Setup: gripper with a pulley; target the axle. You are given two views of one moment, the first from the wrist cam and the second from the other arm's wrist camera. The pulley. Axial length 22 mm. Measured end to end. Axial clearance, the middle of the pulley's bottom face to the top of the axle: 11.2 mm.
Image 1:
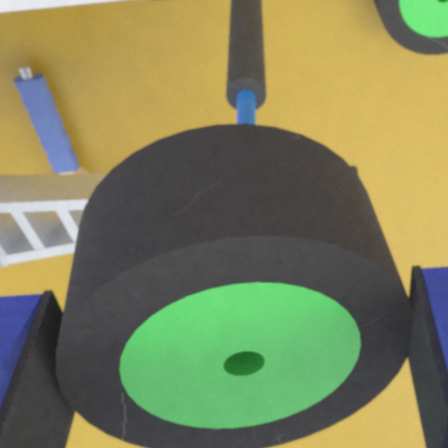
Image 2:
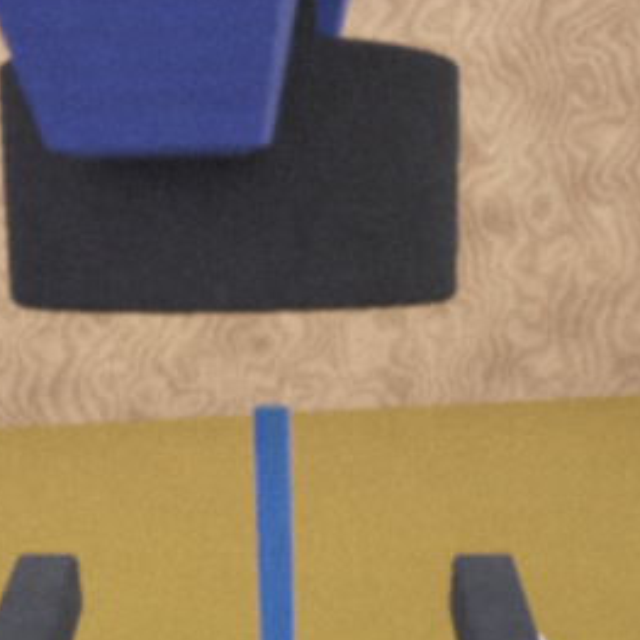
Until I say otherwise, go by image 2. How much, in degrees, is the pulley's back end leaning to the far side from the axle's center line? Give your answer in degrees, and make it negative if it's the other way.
+5

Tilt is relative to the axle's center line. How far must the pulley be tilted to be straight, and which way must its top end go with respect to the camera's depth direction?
5 degrees, top end toward the camera

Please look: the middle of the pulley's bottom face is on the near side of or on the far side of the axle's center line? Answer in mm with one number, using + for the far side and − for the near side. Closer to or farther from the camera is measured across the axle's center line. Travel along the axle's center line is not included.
-1.4

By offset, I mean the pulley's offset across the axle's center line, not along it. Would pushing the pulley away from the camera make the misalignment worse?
No
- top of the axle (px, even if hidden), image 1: [246, 206]
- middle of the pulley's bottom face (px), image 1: [231, 241]
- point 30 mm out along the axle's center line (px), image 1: [246, 358]
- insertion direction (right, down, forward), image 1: [-0.08, -0.63, 0.77]
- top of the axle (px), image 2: [270, 405]
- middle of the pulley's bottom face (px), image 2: [235, 301]
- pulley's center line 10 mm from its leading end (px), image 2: [233, 200]
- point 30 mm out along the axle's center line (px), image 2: [263, 106]
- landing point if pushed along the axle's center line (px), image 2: [239, 409]
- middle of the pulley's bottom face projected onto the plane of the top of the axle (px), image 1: [232, 193]
